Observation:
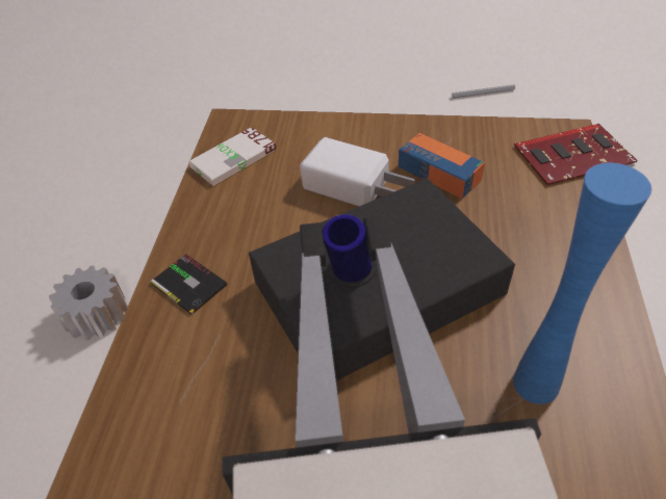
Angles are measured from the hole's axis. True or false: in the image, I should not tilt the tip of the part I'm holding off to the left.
False
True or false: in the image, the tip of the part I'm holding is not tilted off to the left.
True
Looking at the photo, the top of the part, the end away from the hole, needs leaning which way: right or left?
right
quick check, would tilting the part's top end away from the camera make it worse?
no
